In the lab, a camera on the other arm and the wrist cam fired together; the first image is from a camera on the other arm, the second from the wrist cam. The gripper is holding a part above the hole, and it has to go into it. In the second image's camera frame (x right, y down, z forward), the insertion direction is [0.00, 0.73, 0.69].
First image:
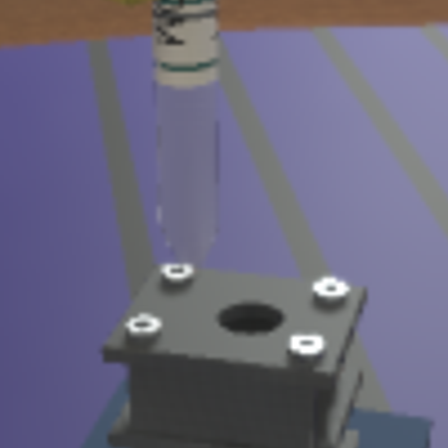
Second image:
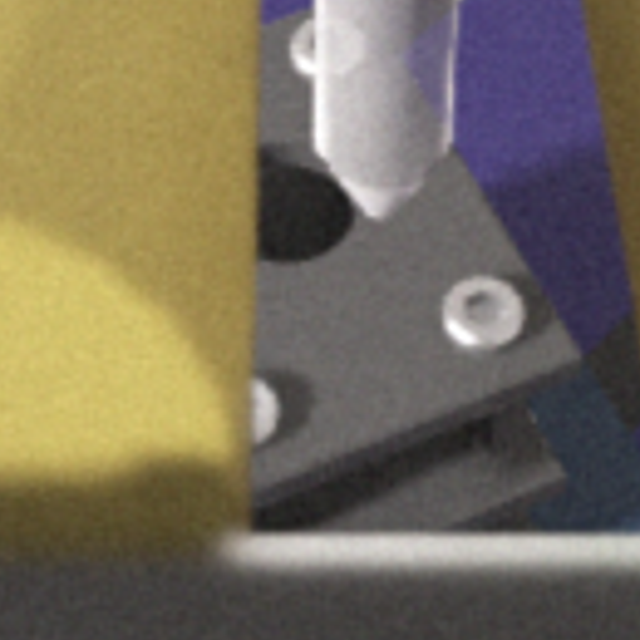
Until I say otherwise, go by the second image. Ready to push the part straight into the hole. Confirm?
No. Shift the part 0.0072 m left and 0.0066 m to the far side. Then guide it straight in.
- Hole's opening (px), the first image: (250, 318)
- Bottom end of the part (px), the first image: (191, 274)
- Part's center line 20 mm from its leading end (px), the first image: (188, 161)
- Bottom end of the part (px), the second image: (380, 204)
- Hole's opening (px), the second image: (285, 201)
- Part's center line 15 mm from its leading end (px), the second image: (385, 78)
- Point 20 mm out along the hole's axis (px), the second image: (284, 39)
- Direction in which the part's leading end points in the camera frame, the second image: [0.00, 0.73, 0.69]
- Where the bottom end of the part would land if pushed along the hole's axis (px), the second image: (377, 275)
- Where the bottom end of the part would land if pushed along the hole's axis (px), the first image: (192, 322)
